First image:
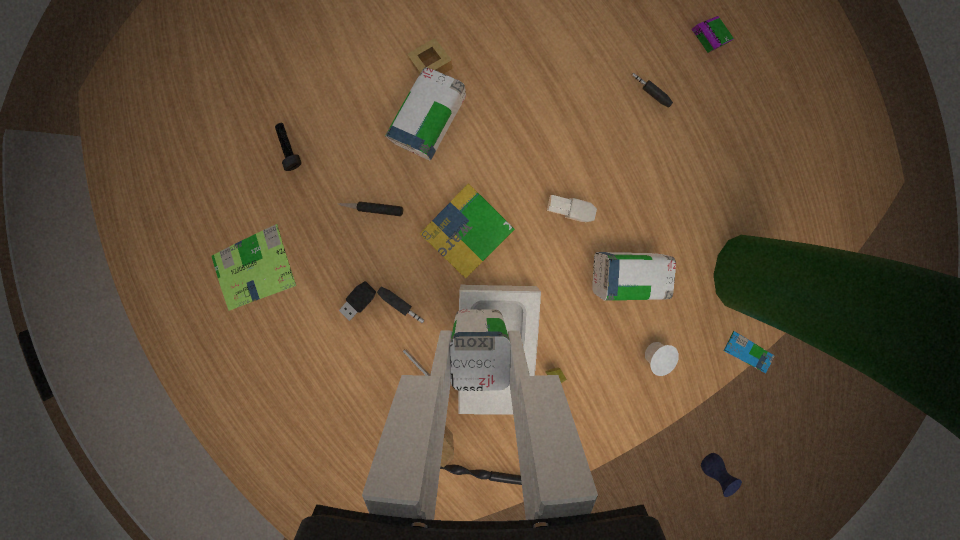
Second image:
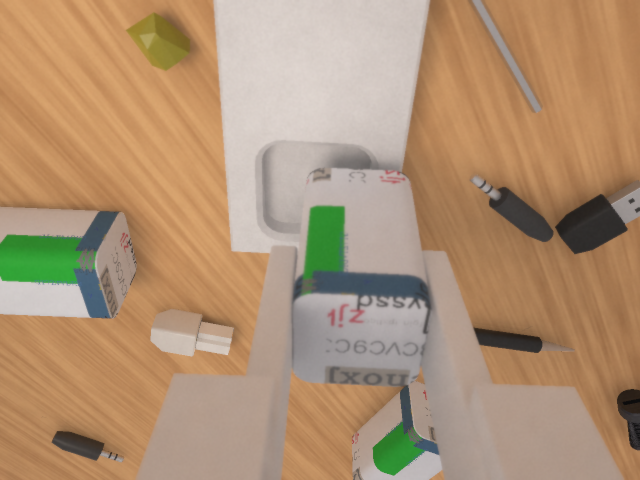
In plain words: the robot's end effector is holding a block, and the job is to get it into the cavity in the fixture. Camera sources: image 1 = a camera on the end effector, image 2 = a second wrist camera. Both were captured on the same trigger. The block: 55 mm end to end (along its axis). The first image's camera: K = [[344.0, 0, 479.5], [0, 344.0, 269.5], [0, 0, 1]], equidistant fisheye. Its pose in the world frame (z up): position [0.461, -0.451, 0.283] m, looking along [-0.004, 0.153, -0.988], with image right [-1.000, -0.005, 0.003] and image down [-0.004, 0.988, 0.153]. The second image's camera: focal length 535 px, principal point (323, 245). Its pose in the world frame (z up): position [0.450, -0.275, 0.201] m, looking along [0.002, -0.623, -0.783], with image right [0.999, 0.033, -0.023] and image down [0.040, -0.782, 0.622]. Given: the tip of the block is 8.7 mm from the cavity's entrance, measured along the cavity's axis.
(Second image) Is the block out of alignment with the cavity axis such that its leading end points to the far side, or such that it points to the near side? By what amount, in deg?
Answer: 0°
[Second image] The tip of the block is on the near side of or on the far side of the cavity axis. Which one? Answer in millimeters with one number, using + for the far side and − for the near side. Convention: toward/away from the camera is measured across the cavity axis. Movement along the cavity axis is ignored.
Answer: 0.3
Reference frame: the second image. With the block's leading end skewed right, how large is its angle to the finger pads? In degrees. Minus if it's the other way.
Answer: 1
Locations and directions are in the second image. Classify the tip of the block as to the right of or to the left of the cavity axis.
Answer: Right
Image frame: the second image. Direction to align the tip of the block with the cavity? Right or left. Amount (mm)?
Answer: Left, 13.3 mm
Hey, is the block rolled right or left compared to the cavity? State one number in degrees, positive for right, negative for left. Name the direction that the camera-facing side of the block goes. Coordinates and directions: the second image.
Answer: -1
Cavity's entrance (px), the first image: (497, 327)
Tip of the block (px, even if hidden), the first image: (478, 332)
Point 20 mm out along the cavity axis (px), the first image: (499, 337)
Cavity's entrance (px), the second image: (315, 195)
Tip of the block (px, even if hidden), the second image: (356, 211)
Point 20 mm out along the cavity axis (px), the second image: (313, 232)
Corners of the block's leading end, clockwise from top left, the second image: (307, 167), (411, 171), (399, 251), (307, 247)
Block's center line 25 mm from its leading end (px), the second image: (356, 262)
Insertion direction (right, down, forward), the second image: [0.02, -0.62, 0.78]
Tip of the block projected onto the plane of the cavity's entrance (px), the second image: (355, 197)
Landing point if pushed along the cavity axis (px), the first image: (478, 328)
